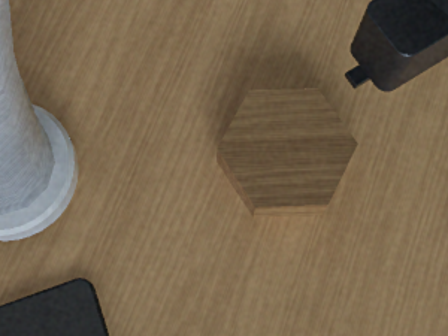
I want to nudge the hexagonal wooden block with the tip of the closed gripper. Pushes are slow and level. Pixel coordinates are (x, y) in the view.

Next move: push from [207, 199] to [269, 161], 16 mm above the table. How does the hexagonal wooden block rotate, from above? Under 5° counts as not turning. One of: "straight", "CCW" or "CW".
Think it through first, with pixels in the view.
In the view, it goes mostly right.
The center of mass is at [285, 152].
The push's line passes through the center of mass.
Pushing right, through the center of mass, slides it with almost no turn.
Answer: straight
